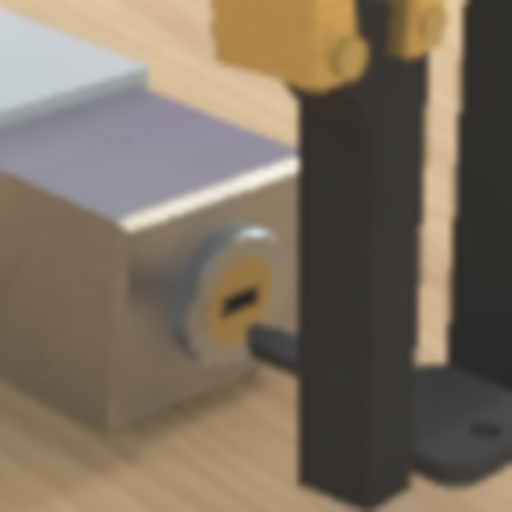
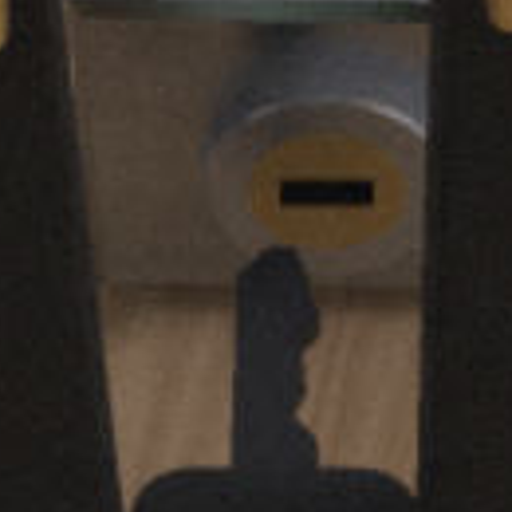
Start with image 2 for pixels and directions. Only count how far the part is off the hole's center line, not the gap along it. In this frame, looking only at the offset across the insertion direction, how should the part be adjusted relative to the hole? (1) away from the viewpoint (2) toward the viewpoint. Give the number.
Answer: 2
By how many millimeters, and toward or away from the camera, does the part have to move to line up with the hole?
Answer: 1.7 mm toward the camera.
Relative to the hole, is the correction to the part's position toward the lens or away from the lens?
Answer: Toward the lens
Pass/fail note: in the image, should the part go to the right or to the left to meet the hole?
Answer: To the right
